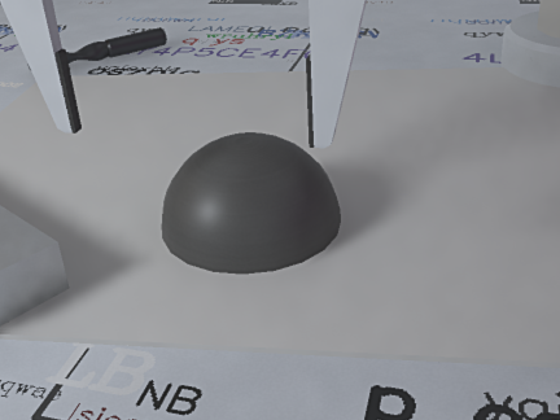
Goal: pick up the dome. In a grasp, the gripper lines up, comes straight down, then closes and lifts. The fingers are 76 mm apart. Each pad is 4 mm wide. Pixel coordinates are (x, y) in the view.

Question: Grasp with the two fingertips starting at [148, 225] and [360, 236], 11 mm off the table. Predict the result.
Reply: It slips out as the fingers close.
